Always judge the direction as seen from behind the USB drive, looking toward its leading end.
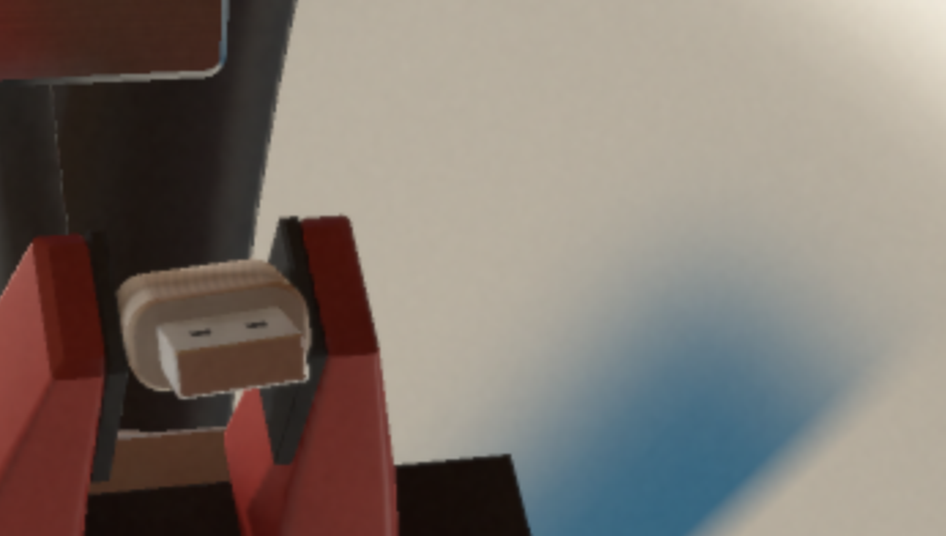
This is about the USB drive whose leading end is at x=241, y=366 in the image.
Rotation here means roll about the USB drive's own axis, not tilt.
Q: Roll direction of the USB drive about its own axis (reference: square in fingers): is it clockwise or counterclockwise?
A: Clockwise
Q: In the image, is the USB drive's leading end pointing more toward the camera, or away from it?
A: Toward
